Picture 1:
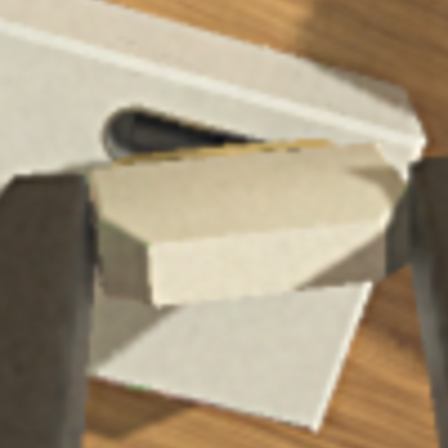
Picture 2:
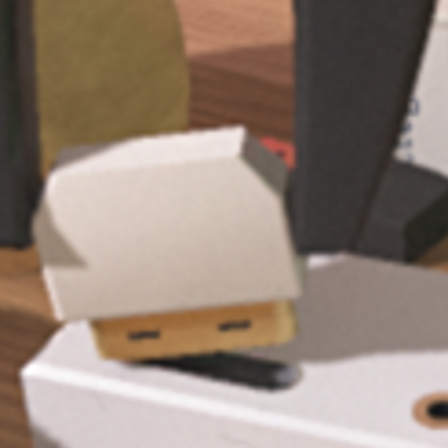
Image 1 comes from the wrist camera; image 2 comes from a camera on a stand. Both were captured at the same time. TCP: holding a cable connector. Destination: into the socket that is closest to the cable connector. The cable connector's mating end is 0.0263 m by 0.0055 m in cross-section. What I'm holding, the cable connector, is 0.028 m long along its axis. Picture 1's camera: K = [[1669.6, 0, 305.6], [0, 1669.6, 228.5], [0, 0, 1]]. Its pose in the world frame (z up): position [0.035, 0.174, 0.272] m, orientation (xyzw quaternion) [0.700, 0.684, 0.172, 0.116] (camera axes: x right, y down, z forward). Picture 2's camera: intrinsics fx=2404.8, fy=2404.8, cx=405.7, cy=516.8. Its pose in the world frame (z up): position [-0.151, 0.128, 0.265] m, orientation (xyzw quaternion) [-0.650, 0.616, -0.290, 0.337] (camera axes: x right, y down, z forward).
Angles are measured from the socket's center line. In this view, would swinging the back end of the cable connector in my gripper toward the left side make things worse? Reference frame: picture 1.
No
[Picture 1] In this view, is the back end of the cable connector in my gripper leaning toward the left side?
No
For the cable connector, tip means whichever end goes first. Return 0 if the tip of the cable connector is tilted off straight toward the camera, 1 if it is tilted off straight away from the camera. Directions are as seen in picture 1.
1
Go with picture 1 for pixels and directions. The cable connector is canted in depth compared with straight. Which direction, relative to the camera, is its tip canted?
Away from the camera
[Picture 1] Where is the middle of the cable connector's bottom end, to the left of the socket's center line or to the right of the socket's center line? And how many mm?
0.0 mm
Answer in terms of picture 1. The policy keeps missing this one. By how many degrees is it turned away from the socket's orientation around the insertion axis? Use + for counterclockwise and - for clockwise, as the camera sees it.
19.7°
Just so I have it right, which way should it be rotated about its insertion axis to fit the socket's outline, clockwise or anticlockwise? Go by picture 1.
Clockwise
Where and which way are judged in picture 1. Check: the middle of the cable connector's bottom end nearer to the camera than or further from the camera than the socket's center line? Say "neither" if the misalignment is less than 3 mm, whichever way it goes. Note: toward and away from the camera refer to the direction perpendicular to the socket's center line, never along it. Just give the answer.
neither
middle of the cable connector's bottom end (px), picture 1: (225, 169)
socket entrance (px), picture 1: (223, 161)
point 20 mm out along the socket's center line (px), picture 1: (231, 232)
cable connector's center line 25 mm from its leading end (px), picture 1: (263, 251)
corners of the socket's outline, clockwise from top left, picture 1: (116, 104), (344, 167), (326, 216), (101, 155)
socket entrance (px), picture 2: (200, 361)
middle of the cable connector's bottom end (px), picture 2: (197, 341)
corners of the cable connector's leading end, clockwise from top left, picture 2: (102, 339), (299, 318), (295, 343), (95, 364)
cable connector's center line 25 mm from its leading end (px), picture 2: (154, 173)
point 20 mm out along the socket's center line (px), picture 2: (185, 225)
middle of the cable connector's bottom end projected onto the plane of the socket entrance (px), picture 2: (200, 362)
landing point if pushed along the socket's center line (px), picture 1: (224, 159)
